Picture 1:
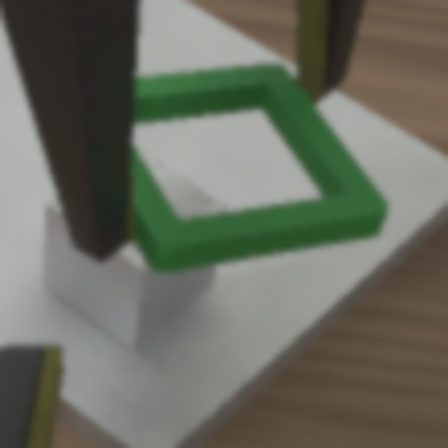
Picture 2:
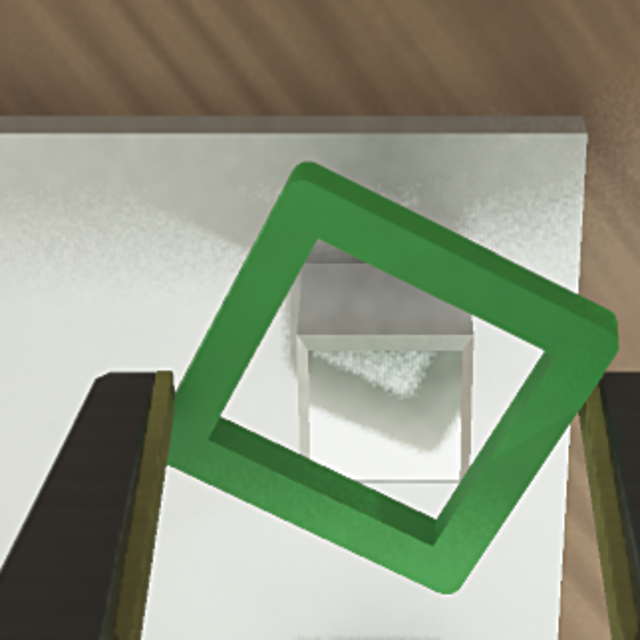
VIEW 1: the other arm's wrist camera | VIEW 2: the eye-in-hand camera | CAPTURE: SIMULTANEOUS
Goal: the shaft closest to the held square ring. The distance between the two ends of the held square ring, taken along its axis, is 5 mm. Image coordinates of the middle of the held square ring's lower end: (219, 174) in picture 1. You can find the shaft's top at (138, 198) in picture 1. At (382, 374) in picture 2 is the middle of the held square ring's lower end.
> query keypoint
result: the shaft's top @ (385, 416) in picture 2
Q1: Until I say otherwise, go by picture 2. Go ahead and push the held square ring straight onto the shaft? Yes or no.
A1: No. Tilt the held square ring's back end 5° to the right, pivoting on its leading end. Twist it 27° anticlockwise, as seen from its back end. Shift the held square ring 12.2 mm away from the viewer. Then guide it straight on.

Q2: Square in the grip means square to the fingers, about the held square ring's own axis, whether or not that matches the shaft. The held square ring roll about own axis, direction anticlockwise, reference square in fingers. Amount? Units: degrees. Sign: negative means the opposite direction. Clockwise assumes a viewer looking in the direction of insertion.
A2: -27
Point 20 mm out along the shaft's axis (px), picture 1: (151, 84)
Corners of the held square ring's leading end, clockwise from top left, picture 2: (301, 153), (624, 315), (455, 571), (155, 428)
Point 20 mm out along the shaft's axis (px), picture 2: (386, 532)
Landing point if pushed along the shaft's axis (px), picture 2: (382, 309)
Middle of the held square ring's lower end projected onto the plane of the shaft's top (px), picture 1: (208, 243)
